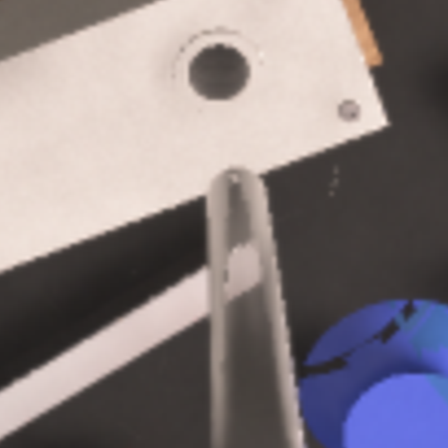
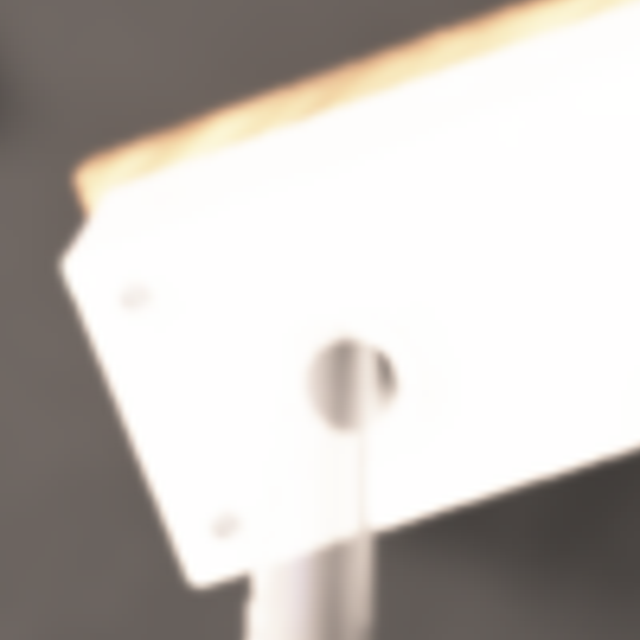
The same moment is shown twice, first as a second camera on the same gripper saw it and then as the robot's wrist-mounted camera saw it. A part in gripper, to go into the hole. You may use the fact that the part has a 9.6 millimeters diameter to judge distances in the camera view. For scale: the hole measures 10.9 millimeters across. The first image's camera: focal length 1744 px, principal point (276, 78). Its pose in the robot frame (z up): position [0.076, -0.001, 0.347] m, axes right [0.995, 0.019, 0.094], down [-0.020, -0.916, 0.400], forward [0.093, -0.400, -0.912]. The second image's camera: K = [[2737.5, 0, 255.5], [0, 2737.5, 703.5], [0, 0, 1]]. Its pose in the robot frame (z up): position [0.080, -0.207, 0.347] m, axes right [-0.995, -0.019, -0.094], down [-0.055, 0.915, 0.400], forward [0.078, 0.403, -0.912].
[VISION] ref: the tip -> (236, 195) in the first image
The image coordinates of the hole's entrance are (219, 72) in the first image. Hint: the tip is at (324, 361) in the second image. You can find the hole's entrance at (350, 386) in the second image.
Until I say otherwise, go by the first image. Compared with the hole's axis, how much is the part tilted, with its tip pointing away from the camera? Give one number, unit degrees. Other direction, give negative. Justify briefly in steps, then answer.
If it were straight, the part would be seen about 28° from end-on
It's seen about 15° from end-on
Its back end leans 28 - 15 = 13° towards the camera, so its tip points away from the camera
Final answer: 13

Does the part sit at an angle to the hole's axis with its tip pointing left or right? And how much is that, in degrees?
Right, 1°

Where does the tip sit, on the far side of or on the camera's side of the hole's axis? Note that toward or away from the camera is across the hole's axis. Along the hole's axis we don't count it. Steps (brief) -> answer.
The first image: tip at (236, 195), hole at (219, 72)
The second image: tip at (324, 361), hole at (350, 386)
Let g be the gap along the axis, d the offset away from the first image's camera, and s the offset to the right in the first image
s ≈ -0.3 mm
In the first image it looks 20.3 mm out along the axis: 0.4 g + 0.92 d = 20.3
In the second image it looks -1.7 mm out along the axis: 0.3 g - 0.91 d + 0.3 s = -1.7
Solving: g = 26.5 mm, d = 10.5 mm
Final answer: Far side
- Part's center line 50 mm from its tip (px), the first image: (244, 292)
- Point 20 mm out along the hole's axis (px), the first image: (226, 120)
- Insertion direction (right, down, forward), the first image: [-0.09, -0.40, 0.91]
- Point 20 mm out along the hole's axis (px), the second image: (338, 445)
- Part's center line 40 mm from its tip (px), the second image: (312, 595)
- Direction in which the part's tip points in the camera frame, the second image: [0.04, -0.59, 0.81]
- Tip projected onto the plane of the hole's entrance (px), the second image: (342, 288)
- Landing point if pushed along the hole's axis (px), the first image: (225, 126)
